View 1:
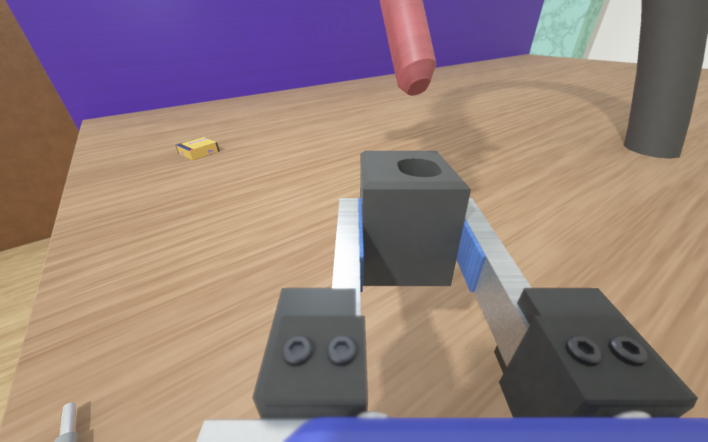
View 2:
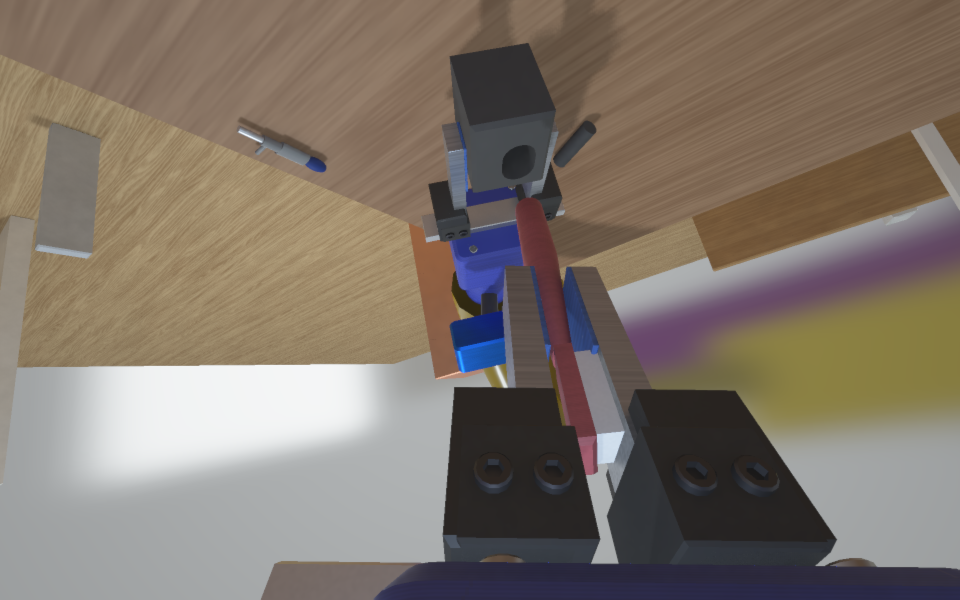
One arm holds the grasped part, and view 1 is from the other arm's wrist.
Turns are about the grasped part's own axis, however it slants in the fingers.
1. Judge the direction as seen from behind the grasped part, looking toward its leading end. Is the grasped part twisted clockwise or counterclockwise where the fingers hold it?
counterclockwise
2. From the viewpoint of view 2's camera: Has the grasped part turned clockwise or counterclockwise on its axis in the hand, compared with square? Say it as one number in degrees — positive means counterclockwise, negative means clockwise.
10.9
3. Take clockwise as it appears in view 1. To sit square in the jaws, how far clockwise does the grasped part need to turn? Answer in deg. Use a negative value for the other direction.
-10.9
